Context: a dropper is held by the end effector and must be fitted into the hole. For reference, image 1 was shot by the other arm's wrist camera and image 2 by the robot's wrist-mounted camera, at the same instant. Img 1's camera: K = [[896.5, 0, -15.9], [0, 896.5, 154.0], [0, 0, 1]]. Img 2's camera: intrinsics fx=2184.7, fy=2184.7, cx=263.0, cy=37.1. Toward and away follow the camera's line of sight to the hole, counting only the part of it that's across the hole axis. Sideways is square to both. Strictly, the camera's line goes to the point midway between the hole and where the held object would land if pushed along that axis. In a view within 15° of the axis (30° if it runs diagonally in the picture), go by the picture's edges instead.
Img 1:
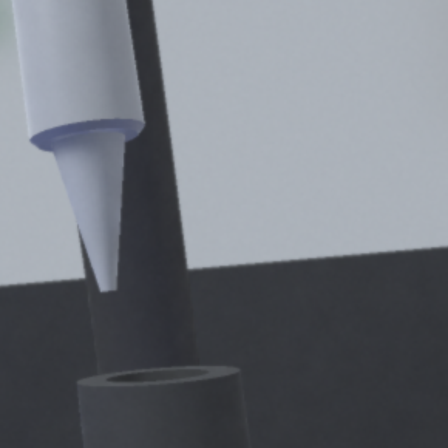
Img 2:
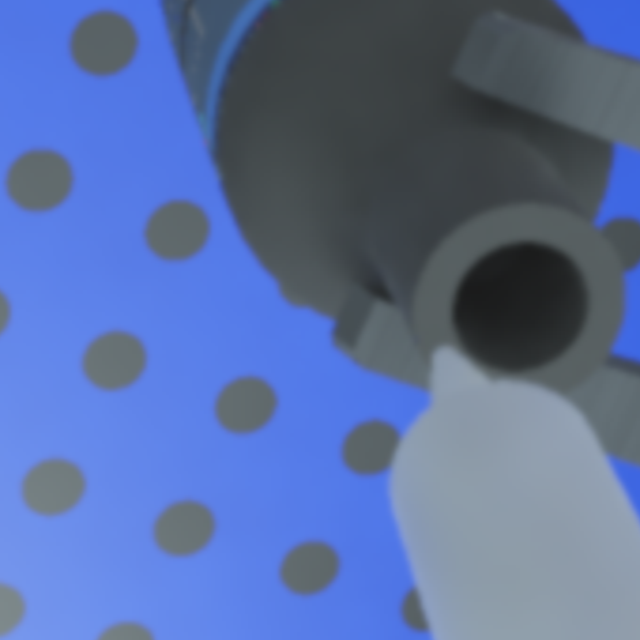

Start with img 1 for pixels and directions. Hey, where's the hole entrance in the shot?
(157, 375)
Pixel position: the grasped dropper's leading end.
(108, 290)
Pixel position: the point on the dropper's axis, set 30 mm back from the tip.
(77, 66)
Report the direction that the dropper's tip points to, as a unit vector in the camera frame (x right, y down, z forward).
[0.11, 0.97, -0.20]
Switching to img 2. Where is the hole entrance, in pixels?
(520, 307)
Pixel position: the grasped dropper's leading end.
(444, 357)
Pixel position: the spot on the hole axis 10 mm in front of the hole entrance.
(551, 355)
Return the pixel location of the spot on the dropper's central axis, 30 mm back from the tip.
(523, 544)
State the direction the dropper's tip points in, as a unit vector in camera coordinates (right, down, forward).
[-0.10, -0.28, 0.96]
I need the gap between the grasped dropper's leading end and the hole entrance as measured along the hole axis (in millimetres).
10 mm
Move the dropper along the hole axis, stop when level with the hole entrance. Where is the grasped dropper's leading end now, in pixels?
(418, 307)
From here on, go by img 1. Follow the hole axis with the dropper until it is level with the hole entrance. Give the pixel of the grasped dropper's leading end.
(117, 372)
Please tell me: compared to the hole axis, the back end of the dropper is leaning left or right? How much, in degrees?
left, 1°
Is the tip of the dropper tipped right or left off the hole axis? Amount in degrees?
right, 1°
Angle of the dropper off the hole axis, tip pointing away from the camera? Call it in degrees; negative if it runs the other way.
-2
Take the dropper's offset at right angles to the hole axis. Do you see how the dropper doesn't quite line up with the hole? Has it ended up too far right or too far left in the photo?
It's ended up too far left.
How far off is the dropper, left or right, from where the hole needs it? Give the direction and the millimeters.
5 mm left
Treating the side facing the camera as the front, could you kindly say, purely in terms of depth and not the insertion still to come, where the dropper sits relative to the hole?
Behind it
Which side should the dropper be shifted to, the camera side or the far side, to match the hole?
The camera side, 8 mm.
